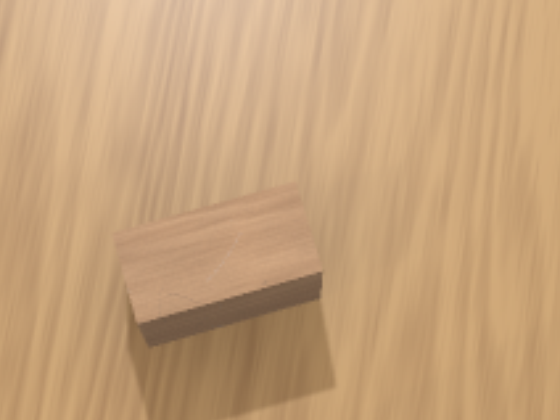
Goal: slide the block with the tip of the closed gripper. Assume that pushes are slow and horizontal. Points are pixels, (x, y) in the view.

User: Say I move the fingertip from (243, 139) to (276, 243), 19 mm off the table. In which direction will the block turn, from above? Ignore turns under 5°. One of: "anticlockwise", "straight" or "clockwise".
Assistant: clockwise
